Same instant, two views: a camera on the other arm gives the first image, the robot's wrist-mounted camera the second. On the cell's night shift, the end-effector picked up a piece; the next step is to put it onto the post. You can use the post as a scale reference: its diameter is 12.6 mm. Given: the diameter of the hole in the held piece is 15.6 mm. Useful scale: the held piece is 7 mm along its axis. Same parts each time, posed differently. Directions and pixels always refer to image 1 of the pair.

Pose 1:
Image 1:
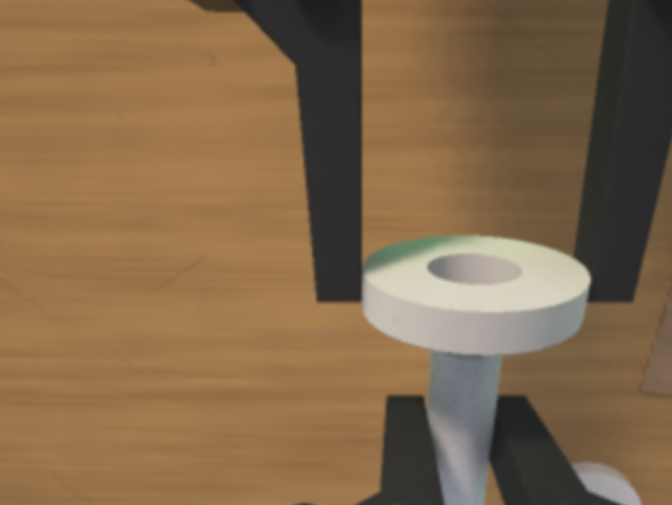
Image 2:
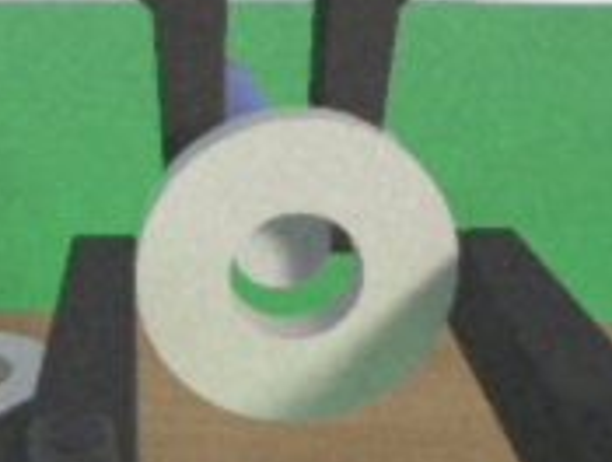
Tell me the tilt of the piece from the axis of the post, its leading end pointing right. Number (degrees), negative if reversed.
0

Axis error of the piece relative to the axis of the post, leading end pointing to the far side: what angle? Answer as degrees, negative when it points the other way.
0

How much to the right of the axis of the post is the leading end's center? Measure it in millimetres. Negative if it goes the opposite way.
0.0

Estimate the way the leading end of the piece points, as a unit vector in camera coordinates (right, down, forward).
[0.00, 0.84, 0.53]

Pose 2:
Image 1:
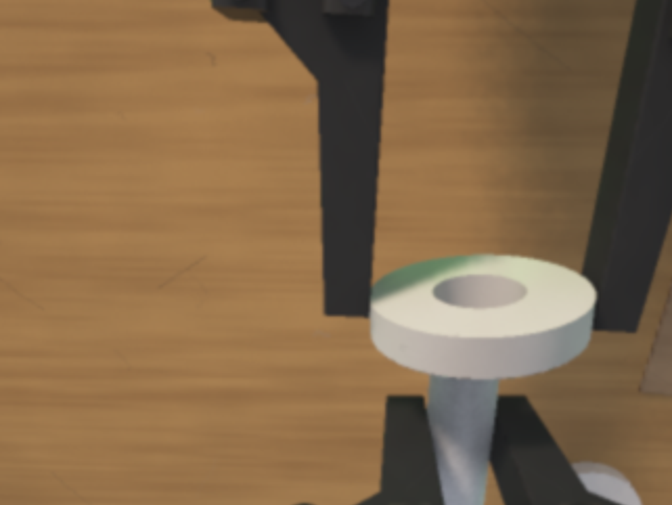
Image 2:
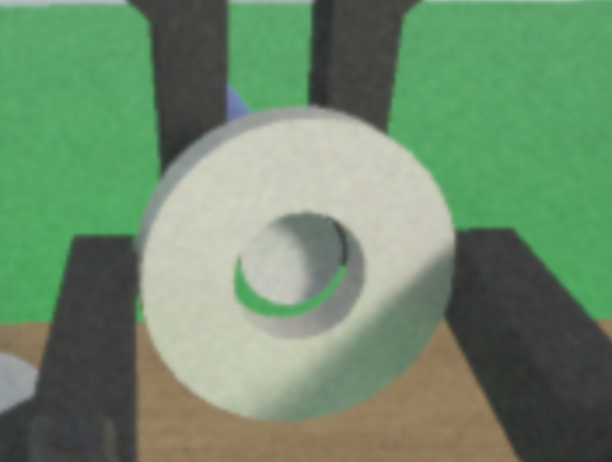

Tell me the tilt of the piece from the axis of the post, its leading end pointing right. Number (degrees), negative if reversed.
3

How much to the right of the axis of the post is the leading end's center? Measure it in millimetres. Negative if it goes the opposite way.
1.6

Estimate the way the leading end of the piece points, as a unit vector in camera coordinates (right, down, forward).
[0.06, 0.84, 0.53]

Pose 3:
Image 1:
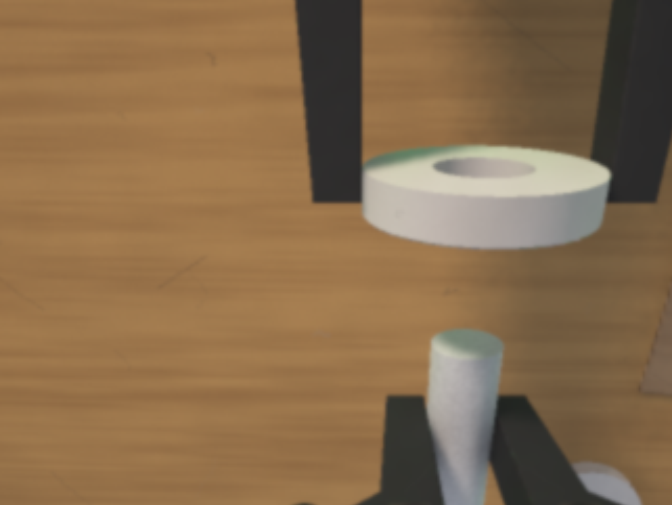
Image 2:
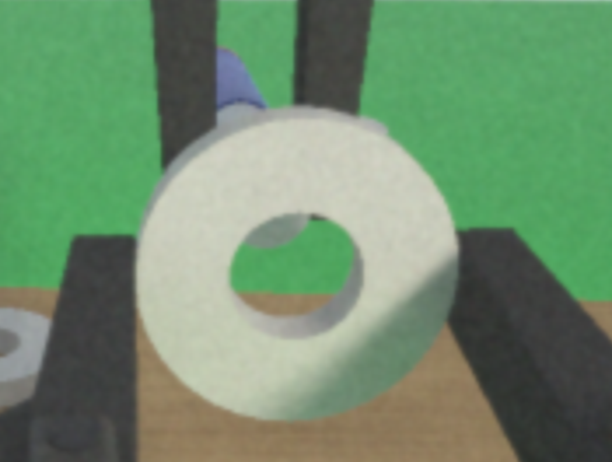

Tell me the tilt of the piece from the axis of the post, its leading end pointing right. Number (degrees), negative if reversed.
0

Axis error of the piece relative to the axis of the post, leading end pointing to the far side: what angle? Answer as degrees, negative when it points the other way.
0

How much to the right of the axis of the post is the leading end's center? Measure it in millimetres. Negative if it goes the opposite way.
0.0

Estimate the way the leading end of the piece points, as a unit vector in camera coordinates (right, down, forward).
[0.00, 0.84, 0.53]
